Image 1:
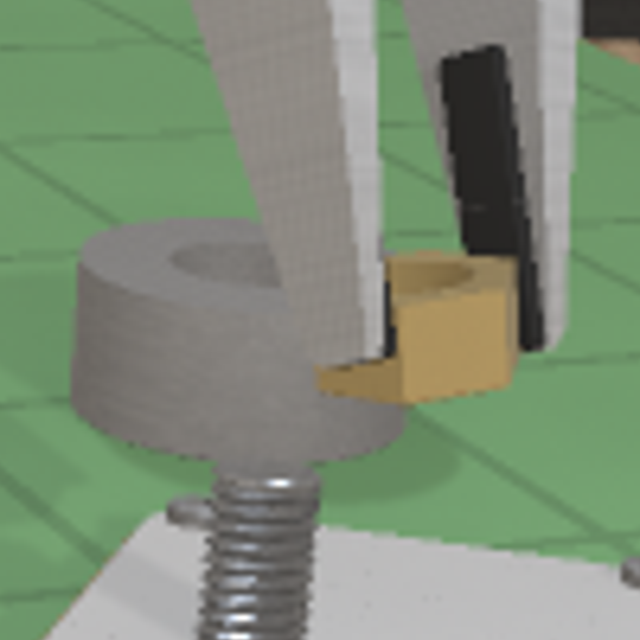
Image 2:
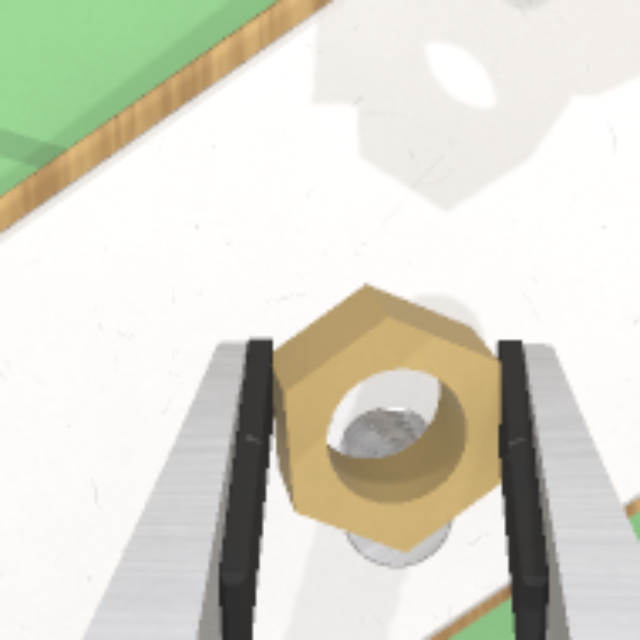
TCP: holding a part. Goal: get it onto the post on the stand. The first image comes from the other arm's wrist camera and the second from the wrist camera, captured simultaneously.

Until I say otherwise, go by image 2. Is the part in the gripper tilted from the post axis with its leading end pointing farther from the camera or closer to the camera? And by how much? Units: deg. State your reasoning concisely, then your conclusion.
Leading end at (374, 395)
10 mm back along its center line: (402, 445)
If it were straight, that would be at (378, 435)
The difference has a component of 13.1 px farther from the camera
At about 13.41 px/mm, that's 13.1 / 13.41 = 1.0 mm
Its tail end leans asin(1.0 / 10) = 6° that way, so its leading end points closer to the camera
So: closer, 6°

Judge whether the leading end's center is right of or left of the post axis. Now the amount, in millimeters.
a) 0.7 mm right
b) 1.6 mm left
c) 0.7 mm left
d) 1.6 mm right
c

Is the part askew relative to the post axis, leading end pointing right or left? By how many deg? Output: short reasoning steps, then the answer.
Leading end at (374, 395)
10 mm back along its center line: (402, 445)
If it were straight, that would be at (378, 435)
The difference has a component of 21.8 px right
At about 13.9 px/mm, that's 21.8 / 13.9 = 1.6 mm
Its tail end leans asin(1.6 / 10) = 9° that way, so its leading end points left
So: left, 9°

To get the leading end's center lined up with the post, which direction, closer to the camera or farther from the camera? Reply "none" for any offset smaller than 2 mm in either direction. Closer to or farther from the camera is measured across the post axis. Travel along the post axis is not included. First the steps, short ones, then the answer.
Image 2: leading end at (374, 395), post at (397, 514)
Image 1: leading end at (419, 375), post at (268, 470)
Let g be the gap along the axis, d the offset away from image 2's camera, and s the offset to the right in image 2
s ≈ -0.7 mm
In image 2 it looks -9.2 mm out along the axis: 0.35 g + 0.94 d + 0.01 s = -9.2
In image 1 it looks 9.2 mm out along the axis: 0.97 g + 0.14 d - 0.19 s = 9.2
Solving: g = 11.4 mm, d = -14.0 mm
So: farther
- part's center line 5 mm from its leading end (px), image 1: (415, 318)
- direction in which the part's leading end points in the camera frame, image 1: [0.08, 0.95, 0.29]
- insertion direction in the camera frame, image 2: [-0.03, -0.14, 0.99]
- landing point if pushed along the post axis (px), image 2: (369, 357)
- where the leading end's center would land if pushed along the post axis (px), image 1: (405, 505)

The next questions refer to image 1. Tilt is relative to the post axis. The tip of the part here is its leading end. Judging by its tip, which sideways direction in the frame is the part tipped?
Right

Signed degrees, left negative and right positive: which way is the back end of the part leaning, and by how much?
-10°
